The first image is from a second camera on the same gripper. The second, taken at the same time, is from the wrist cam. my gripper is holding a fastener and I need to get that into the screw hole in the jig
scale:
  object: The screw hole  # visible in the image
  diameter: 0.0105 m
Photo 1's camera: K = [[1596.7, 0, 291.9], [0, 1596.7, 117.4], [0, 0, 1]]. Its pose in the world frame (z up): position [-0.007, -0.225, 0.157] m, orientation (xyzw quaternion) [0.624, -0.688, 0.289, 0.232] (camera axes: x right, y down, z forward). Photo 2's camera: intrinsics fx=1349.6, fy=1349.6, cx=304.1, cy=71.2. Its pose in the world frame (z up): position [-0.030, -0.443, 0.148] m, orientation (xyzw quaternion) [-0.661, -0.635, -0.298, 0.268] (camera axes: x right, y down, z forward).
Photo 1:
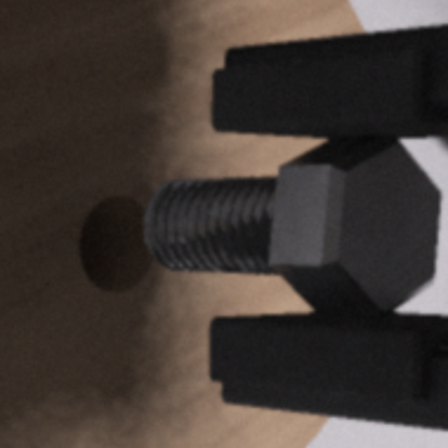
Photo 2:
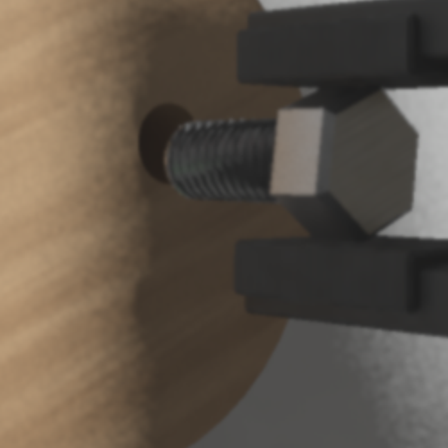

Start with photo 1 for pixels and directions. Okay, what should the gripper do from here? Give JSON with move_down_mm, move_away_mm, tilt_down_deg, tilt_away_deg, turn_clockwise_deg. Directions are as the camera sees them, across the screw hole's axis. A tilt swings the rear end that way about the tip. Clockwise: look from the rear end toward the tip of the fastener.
{"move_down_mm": 2.5, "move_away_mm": -1.9, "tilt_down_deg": 2, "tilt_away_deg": 0, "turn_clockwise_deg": 0}
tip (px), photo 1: (176, 224)
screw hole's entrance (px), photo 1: (117, 244)
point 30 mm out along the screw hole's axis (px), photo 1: (320, 260)
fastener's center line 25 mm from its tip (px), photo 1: (351, 226)
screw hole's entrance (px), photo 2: (170, 143)
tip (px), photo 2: (194, 160)
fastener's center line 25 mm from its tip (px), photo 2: (341, 161)
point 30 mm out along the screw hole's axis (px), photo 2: (339, 132)
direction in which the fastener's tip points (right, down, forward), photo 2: [-0.71, 0.04, 0.70]
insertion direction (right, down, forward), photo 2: [-0.71, 0.08, 0.70]
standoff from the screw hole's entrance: 7 mm
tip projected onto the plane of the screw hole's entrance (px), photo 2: (157, 162)
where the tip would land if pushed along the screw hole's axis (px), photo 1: (133, 222)
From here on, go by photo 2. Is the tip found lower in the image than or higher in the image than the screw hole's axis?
lower
